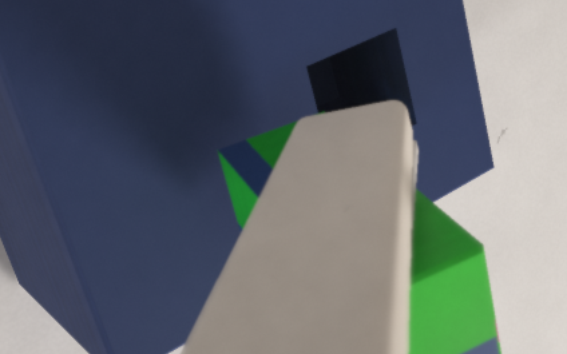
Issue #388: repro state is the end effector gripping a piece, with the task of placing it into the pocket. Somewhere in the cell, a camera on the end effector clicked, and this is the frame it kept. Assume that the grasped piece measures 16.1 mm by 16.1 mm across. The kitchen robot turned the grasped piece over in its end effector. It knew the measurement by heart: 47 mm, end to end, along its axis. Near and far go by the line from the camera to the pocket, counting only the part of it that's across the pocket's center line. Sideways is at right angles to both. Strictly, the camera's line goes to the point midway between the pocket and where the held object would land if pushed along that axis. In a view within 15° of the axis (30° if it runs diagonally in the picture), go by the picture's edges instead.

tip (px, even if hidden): (283, 177)
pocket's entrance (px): (364, 96)
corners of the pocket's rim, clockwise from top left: (306, 66), (396, 27), (416, 123), (332, 166)
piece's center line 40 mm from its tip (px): (404, 307)
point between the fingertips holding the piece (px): (380, 221)
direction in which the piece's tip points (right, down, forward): [-0.51, -0.30, 0.81]
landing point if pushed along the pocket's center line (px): (258, 165)
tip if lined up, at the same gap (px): (390, 105)
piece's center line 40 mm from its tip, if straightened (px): (458, 262)
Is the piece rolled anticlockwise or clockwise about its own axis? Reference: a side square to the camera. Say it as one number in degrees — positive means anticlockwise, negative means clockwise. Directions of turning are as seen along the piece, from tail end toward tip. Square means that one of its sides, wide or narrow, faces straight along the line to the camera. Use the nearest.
-24.9
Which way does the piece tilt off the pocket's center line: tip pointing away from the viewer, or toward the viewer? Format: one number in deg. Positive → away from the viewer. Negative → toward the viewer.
6.6
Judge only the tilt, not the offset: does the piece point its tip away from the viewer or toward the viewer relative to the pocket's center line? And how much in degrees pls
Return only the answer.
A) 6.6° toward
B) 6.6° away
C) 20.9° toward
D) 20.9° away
B
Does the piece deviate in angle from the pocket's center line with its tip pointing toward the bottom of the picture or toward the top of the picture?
up
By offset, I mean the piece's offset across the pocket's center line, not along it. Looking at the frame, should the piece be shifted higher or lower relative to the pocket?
Higher
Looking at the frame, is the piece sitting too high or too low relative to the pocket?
Too low
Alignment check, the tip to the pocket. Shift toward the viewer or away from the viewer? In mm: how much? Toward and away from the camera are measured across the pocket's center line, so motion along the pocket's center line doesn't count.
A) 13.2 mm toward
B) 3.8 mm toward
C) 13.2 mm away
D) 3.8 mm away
C
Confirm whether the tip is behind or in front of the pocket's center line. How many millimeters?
in front, 13.2 mm
